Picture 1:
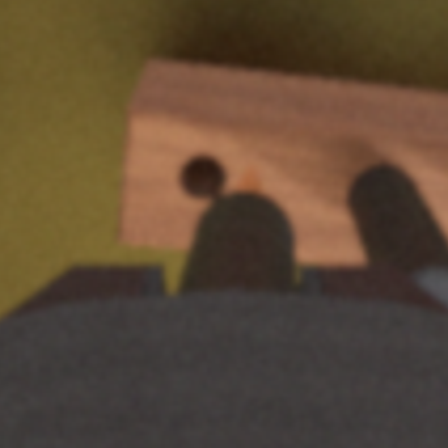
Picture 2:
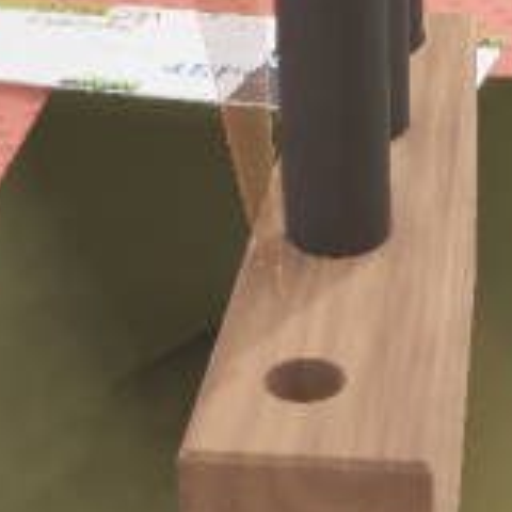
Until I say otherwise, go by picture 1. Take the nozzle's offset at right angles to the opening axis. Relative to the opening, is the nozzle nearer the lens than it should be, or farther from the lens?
Nearer
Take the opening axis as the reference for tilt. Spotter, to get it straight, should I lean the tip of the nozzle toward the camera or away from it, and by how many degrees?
Toward the camera, 5°
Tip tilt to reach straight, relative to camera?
5° toward the camera.
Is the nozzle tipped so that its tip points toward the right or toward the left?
Its tip points toward the right.
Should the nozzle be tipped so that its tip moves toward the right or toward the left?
Its tip should move toward the left.
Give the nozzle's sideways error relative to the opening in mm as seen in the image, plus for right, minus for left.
+9.9 mm
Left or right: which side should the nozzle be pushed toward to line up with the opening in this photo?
left
